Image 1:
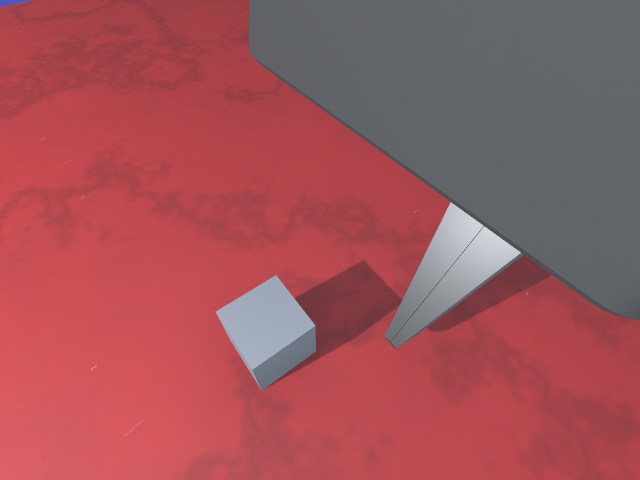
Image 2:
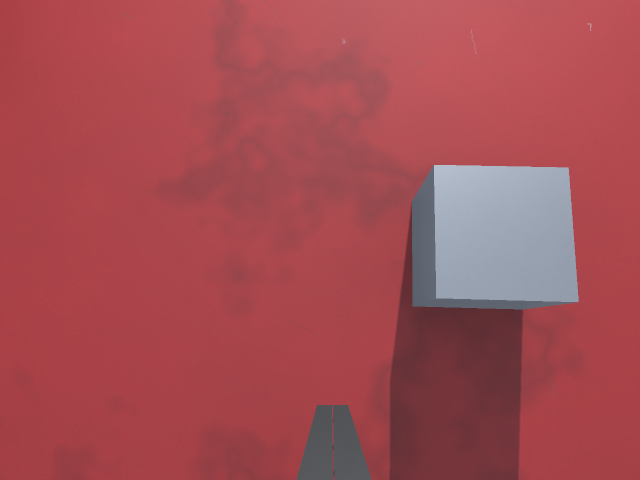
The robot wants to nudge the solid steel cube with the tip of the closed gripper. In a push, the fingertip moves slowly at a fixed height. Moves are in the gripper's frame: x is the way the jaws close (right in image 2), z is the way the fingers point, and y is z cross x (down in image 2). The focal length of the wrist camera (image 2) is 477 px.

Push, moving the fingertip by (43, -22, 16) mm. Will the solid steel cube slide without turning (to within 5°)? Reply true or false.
false
